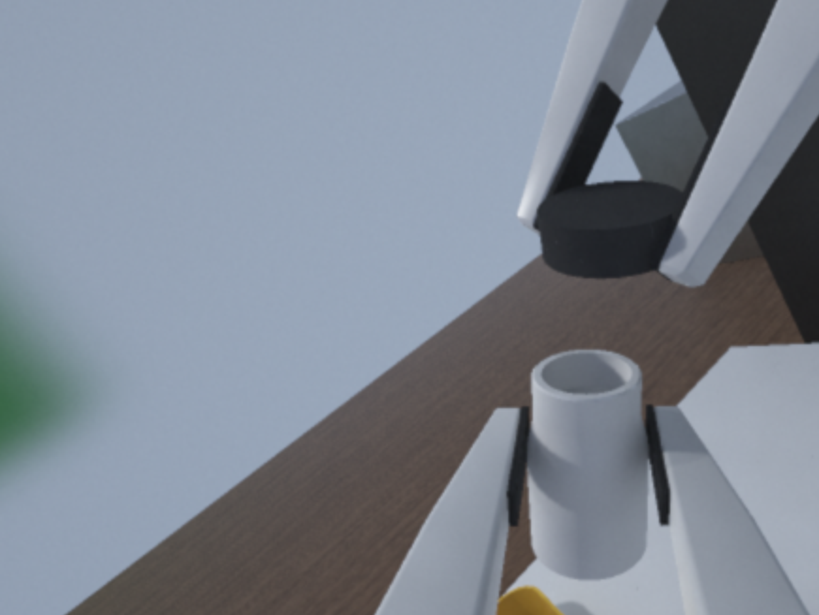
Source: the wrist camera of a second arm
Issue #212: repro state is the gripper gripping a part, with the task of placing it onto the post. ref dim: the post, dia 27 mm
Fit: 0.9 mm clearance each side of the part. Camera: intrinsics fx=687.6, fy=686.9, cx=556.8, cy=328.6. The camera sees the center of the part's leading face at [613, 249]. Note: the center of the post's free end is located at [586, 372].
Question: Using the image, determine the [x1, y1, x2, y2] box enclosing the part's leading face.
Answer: [542, 223, 686, 279]
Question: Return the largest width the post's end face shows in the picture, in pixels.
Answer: 106
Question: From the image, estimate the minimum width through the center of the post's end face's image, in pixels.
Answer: 49
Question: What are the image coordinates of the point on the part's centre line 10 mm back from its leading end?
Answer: [610, 207]
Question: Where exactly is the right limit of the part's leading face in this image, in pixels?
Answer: [685, 243]
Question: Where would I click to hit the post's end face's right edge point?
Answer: [639, 372]
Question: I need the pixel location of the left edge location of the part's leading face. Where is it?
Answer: [542, 255]
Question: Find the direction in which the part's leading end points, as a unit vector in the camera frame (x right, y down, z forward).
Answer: [0.11, 0.87, 0.47]
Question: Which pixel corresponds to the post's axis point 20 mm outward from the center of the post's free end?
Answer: [585, 295]
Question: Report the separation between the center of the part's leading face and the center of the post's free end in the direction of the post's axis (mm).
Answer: 30.1
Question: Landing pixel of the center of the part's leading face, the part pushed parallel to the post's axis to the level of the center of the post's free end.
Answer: [613, 365]
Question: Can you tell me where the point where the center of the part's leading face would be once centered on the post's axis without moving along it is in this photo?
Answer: [584, 254]
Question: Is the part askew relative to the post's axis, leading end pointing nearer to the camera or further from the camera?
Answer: further
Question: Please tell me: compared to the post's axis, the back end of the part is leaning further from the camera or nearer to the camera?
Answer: nearer
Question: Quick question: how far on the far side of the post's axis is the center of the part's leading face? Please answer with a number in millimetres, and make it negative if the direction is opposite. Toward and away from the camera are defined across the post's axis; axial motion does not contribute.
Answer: 3.7
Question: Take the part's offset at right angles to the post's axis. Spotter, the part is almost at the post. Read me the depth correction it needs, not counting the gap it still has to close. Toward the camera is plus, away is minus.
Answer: +3.7 mm
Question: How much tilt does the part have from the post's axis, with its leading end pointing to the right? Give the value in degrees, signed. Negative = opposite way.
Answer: 4
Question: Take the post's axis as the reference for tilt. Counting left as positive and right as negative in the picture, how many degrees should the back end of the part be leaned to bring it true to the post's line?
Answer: -4°
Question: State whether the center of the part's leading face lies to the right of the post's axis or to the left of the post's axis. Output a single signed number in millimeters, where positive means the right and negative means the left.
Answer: 6.6
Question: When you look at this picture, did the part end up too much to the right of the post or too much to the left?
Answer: right
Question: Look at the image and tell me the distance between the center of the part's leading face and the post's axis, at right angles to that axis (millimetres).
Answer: 7.6
